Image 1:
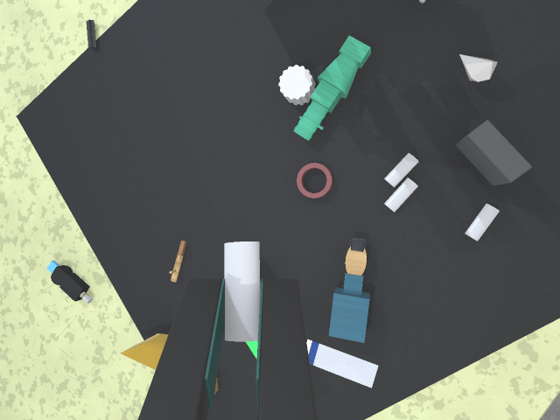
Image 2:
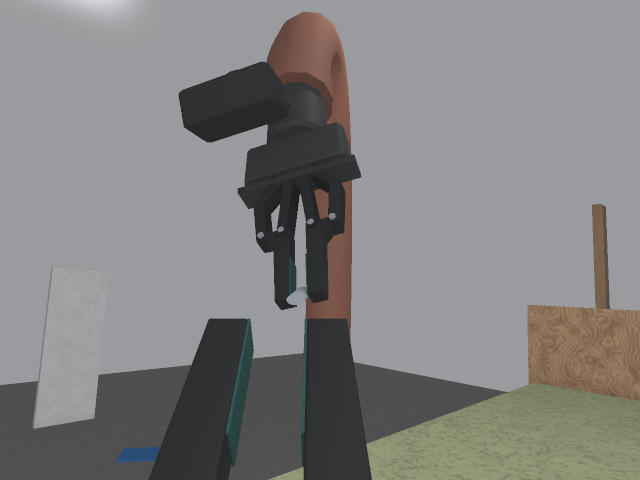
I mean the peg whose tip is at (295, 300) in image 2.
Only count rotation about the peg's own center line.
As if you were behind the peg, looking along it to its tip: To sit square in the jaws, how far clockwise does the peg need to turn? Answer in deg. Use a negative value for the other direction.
15
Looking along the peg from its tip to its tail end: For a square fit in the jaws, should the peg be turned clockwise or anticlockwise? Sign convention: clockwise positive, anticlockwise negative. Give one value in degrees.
-15
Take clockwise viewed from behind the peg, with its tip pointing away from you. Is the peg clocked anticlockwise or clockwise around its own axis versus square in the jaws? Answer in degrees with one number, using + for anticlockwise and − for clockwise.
15
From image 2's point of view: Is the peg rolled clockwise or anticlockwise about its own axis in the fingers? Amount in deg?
clockwise, 15°
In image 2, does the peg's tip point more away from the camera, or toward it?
toward
